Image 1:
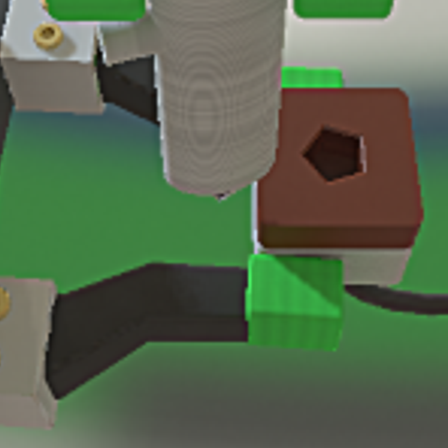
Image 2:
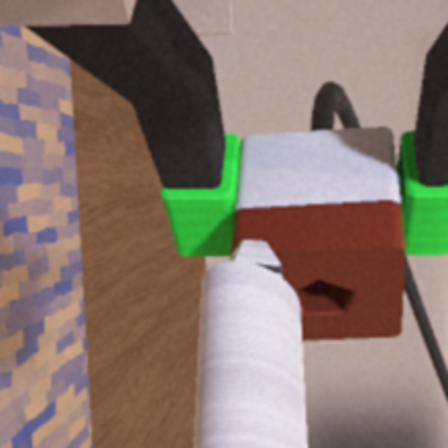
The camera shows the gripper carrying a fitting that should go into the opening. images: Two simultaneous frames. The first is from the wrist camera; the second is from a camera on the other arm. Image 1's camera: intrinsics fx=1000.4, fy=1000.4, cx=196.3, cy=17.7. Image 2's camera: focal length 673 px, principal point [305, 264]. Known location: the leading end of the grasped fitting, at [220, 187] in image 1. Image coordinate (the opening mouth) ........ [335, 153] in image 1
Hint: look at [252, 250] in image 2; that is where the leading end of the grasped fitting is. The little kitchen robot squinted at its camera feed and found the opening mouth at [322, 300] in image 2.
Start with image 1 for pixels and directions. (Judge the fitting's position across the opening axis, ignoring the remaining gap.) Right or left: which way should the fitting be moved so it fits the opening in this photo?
right
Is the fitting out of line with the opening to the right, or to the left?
left
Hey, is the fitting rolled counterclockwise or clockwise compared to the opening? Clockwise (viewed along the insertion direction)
counterclockwise
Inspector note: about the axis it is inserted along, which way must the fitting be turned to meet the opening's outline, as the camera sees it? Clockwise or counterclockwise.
clockwise
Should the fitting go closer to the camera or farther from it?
Farther
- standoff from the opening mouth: 3.5 mm
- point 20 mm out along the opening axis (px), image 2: [323, 430]
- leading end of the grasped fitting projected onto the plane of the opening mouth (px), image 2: [253, 227]
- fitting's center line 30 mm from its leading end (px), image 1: [219, 63]
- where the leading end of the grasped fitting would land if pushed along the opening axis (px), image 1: [220, 198]
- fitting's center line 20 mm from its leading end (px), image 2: [252, 399]
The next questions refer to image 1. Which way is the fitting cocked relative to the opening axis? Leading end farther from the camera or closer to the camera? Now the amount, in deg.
closer, 3°
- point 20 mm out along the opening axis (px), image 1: [349, 82]
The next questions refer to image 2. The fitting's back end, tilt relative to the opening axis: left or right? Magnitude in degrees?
right, 3°
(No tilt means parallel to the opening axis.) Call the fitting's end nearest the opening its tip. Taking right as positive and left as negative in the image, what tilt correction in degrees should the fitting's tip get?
3°
